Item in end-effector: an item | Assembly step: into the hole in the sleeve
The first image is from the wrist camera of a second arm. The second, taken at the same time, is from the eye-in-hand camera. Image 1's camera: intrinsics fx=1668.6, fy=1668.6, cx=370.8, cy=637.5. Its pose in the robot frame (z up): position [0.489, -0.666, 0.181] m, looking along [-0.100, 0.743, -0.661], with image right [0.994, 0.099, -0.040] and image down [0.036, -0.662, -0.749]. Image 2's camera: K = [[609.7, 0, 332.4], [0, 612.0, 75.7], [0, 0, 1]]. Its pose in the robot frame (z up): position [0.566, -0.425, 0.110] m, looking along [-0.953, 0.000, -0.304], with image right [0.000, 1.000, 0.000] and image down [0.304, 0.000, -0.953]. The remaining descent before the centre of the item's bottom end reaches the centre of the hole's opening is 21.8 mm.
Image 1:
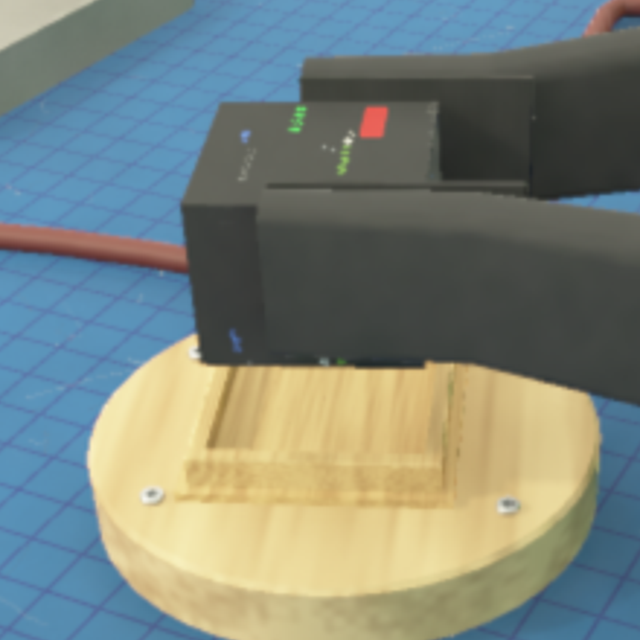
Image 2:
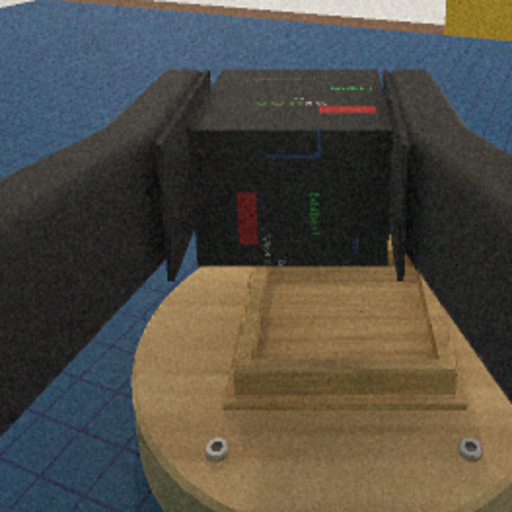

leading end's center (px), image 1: (325, 309)
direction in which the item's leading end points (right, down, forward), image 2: [0.00, 0.95, 0.30]
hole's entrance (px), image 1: (327, 390)
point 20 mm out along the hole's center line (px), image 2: (344, 219)
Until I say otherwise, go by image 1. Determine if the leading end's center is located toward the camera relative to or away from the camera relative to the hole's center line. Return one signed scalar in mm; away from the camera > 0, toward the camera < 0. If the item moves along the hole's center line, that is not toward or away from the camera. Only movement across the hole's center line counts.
-10.0
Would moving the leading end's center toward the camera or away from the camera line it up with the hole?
away
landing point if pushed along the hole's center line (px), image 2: (299, 304)
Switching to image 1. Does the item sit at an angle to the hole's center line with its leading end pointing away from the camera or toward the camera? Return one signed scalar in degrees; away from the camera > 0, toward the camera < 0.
0.0
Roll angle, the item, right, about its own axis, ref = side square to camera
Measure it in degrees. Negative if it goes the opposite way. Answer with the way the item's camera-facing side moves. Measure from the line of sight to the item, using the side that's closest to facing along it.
-8.8
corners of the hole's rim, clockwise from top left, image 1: (239, 332), (440, 336), (424, 454), (204, 449)
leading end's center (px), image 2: (297, 217)
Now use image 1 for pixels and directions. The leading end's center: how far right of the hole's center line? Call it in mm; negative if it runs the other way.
0.7
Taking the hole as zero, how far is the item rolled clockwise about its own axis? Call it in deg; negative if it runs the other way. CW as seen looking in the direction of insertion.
0.0
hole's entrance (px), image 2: (343, 297)
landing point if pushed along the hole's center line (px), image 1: (333, 422)
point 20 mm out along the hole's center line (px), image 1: (320, 288)
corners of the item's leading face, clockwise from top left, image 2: (228, 178), (375, 178), (387, 267), (197, 267)
